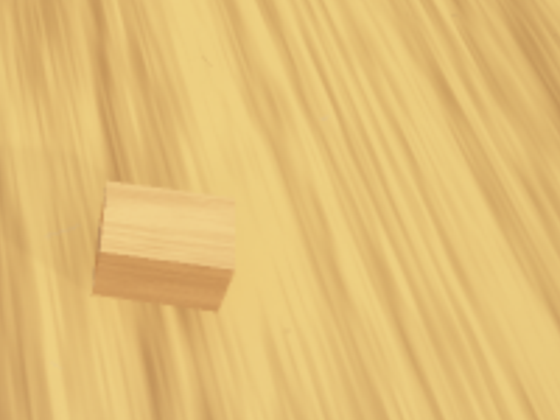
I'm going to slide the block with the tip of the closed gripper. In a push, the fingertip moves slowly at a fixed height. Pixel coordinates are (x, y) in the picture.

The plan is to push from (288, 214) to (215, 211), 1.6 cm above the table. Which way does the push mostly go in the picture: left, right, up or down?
left

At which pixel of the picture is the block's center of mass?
(162, 246)

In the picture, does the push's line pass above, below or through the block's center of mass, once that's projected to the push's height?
Above it

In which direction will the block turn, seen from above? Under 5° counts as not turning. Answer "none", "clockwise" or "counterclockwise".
counterclockwise
